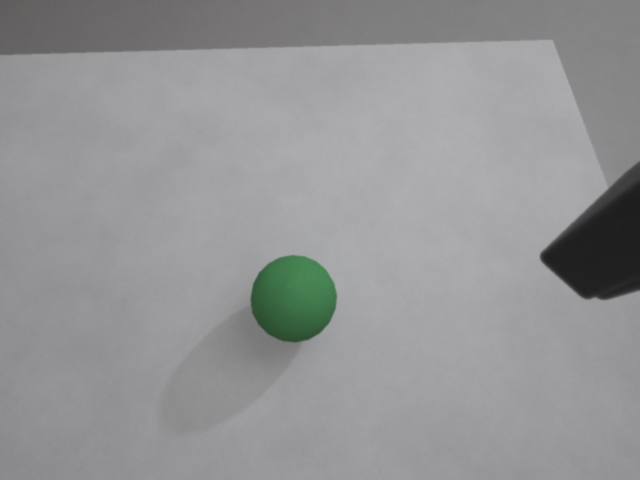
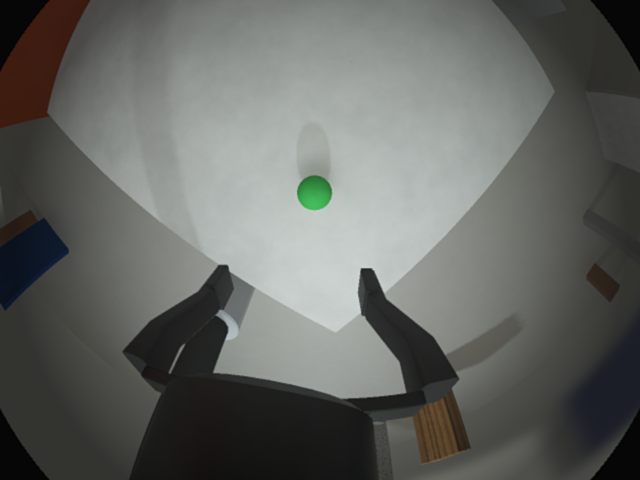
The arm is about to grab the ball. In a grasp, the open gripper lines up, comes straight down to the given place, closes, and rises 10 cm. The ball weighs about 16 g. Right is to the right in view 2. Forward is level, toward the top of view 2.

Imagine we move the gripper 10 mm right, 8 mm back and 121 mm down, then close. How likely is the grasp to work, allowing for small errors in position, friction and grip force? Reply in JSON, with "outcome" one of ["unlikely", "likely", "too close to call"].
{"outcome": "unlikely"}
